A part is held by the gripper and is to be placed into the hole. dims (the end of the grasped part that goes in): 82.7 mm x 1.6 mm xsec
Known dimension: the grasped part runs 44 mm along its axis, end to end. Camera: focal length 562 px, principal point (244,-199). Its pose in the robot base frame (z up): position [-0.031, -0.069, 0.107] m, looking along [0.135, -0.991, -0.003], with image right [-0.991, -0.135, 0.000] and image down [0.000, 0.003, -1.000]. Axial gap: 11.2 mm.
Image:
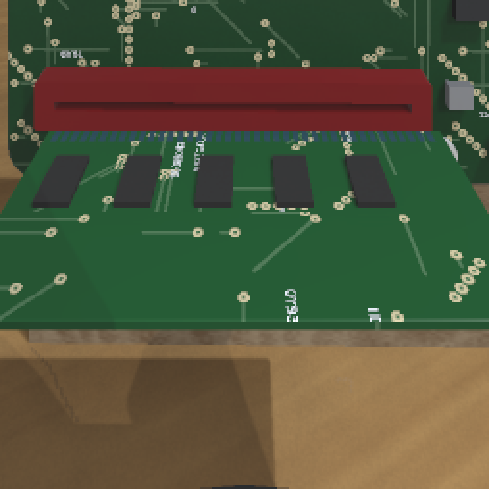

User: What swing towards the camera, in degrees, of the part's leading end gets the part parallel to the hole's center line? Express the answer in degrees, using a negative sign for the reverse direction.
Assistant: 0
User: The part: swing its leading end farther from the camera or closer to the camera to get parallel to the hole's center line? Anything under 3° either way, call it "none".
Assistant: none
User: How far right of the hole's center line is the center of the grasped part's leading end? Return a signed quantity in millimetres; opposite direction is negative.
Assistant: 3
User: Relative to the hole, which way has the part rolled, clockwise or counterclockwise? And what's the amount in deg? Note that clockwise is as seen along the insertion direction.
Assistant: 0°
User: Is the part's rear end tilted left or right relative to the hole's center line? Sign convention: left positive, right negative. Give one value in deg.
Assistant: -1
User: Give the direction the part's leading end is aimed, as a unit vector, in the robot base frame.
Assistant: [0.13, -0.99, 0.00]
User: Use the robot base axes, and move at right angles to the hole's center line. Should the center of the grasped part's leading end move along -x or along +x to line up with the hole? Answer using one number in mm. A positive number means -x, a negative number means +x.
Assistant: -3
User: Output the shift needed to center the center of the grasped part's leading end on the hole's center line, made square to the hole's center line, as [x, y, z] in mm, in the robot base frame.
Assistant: [3.0, 0.4, -0.5]
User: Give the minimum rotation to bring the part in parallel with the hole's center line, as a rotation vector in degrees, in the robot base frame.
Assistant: [0, 0, -1]
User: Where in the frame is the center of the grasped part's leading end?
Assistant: (244,133)
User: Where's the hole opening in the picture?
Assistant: (232,107)
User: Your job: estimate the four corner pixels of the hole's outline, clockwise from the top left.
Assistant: (59,101), (405,103), (405,112), (59,111)
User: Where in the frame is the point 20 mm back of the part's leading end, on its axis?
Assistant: (244,200)
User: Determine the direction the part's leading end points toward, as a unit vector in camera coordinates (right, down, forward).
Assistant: [0.00, 0.00, 1.00]
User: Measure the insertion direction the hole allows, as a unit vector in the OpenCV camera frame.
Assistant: [0.01, 0.00, 1.00]
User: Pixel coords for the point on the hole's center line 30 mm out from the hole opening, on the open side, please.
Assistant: (226,199)
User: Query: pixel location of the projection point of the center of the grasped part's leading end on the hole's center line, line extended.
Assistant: (230,136)
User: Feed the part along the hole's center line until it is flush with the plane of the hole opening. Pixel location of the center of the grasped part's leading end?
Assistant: (244,105)
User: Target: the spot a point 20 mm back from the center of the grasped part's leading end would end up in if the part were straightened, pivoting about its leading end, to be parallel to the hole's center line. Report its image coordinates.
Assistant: (243,201)
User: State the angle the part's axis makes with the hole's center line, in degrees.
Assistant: 1
